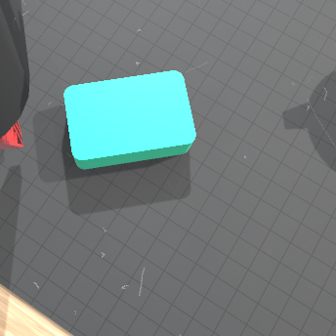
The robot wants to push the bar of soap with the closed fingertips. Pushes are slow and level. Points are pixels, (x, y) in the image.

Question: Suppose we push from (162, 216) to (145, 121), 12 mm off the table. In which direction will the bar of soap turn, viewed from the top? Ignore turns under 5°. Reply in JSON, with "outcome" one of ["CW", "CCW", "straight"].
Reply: {"outcome": "CCW"}
